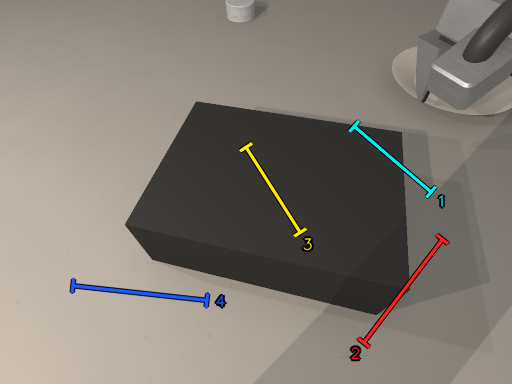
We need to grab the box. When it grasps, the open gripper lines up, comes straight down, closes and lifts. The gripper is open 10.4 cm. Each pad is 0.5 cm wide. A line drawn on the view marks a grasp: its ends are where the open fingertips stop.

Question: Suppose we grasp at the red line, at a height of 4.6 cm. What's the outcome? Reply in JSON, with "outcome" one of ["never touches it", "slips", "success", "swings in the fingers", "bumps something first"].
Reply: {"outcome": "slips"}
